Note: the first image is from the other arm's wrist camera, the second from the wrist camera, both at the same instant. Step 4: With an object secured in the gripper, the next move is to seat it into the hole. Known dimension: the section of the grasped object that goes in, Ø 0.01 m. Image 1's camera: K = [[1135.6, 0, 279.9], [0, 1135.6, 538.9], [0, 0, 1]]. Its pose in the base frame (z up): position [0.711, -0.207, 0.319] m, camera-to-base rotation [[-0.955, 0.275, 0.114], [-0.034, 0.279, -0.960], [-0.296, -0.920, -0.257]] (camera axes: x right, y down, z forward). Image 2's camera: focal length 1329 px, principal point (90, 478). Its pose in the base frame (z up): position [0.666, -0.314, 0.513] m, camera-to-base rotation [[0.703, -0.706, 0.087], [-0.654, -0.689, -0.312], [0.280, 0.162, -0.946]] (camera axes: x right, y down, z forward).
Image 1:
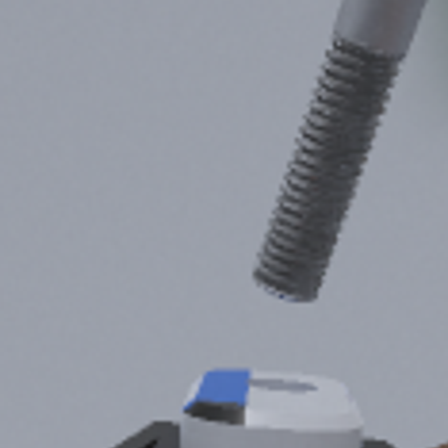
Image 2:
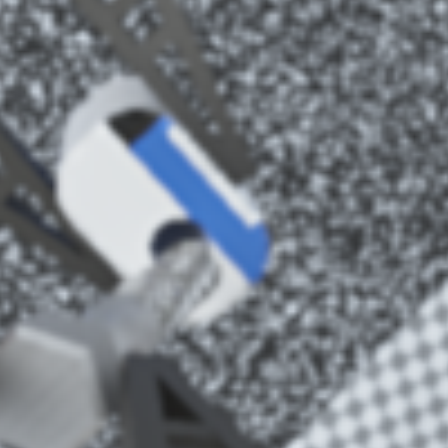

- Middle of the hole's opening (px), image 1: (281, 385)
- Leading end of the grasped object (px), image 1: (283, 287)
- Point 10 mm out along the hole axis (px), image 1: (287, 313)
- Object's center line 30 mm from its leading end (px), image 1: (360, 68)
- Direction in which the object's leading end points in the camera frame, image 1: [-0.32, 0.80, 0.50]
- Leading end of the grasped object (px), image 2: (193, 270)
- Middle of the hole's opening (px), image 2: (179, 246)
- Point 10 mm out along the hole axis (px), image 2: (182, 262)
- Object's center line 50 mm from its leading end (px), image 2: (80, 362)
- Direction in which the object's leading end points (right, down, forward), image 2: [0.35, -0.37, 0.86]
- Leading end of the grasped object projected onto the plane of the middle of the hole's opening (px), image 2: (187, 249)
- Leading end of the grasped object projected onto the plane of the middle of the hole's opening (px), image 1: (275, 383)
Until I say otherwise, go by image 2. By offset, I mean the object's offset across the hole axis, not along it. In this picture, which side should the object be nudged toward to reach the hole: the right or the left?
It should be nudged toward the left.
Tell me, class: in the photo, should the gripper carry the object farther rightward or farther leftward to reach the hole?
It should carry it farther leftward.
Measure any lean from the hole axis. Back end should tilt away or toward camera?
away
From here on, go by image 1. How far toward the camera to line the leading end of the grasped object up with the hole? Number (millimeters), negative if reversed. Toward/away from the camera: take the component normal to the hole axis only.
1.3
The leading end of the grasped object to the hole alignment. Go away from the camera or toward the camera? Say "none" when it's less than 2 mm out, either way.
none
